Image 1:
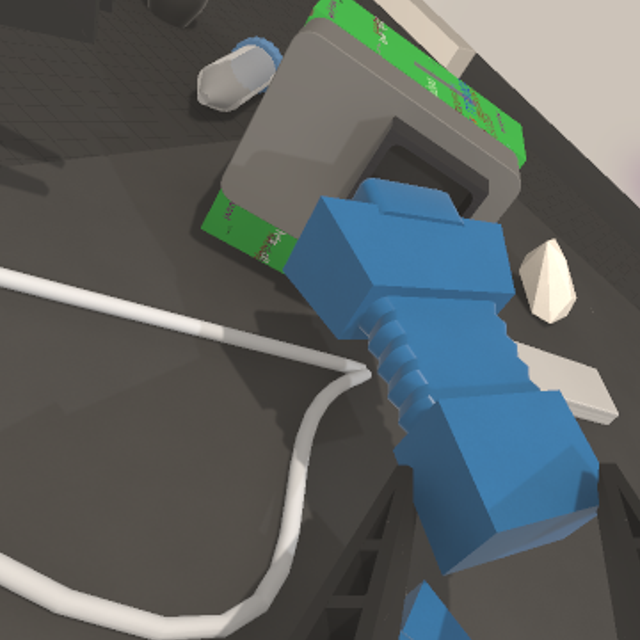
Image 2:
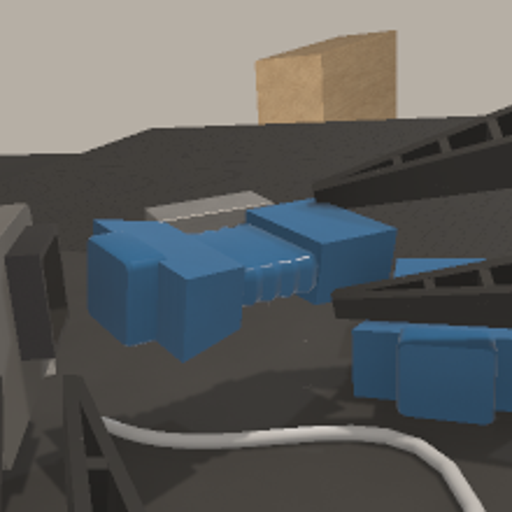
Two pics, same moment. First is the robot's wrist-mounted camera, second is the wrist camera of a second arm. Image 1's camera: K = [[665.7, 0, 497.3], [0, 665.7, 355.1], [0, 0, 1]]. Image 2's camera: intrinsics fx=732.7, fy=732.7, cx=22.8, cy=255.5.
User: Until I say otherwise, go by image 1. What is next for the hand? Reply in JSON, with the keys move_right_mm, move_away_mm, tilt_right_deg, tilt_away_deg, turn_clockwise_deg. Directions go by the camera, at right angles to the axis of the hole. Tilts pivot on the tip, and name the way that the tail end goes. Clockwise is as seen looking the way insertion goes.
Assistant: {"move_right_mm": 6.1, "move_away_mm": 2.4, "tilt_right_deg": -29, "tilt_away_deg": -17, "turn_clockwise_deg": 6}
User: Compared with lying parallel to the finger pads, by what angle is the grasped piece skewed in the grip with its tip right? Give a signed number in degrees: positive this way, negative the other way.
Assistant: -24
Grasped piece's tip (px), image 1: (386, 219)
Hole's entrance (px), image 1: (410, 206)
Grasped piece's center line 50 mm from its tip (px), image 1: (453, 363)
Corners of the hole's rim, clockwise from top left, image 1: (394, 140), (476, 196), (425, 264), (345, 216)
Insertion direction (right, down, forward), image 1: [-0.02, -0.61, 0.79]
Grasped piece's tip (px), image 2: (106, 290)
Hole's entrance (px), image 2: (56, 287)
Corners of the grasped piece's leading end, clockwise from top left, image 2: (86, 237), (127, 265), (126, 347), (87, 312)
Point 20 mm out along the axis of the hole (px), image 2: (117, 283)
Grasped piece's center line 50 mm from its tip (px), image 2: (239, 263)
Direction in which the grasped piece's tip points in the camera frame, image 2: [-0.93, 0.17, -0.33]
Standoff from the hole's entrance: 17.0 mm
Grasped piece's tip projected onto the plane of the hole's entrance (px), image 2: (52, 294)
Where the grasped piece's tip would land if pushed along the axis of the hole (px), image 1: (392, 194)
